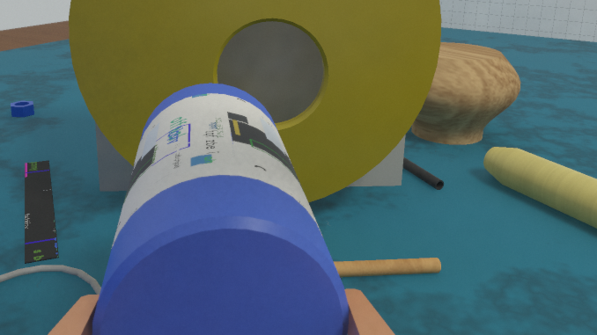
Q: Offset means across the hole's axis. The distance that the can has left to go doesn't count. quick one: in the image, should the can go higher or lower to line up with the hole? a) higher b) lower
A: a
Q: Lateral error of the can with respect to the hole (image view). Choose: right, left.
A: Left
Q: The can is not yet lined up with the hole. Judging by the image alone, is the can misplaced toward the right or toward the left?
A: Toward the left
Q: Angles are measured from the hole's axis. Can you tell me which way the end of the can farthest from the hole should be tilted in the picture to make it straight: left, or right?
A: Left
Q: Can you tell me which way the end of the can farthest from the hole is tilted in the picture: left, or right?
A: Right
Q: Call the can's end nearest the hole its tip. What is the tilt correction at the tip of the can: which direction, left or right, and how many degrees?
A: Right, 3°
